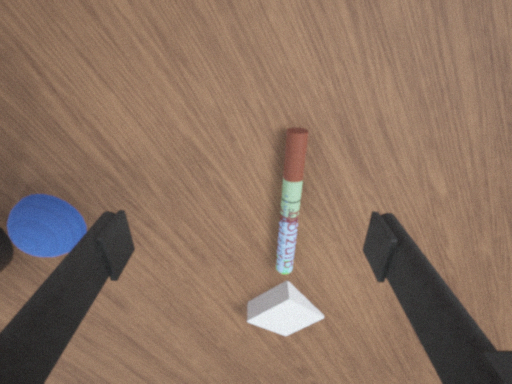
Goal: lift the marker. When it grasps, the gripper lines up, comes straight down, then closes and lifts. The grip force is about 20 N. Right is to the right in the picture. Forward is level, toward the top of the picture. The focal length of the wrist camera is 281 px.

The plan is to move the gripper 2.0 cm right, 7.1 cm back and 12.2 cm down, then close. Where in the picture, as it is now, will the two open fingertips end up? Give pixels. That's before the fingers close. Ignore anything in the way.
[226, 210] and [326, 210]

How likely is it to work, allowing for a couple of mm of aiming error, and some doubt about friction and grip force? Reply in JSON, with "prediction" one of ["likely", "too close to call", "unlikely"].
{"prediction": "likely"}
